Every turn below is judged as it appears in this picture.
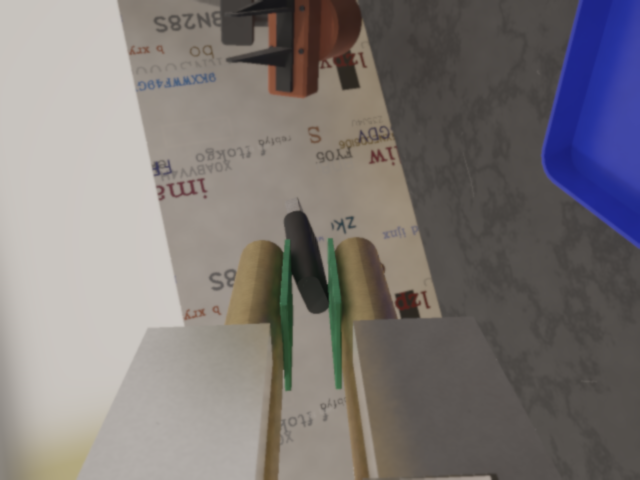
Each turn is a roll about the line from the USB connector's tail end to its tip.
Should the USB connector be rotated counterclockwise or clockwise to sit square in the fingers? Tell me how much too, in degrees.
clockwise, 17.8°
